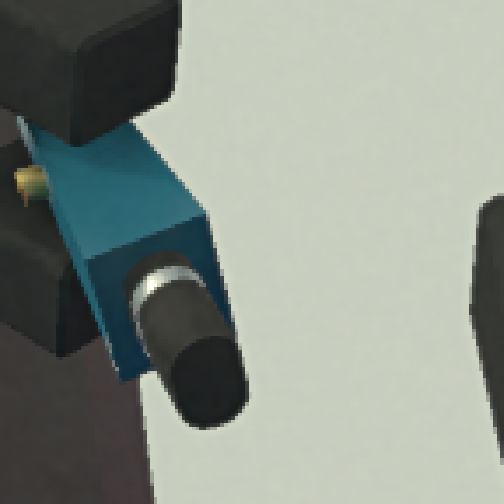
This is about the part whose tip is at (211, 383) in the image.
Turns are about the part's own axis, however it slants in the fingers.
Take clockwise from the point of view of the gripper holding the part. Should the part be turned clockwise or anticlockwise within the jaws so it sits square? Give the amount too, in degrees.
17° anticlockwise
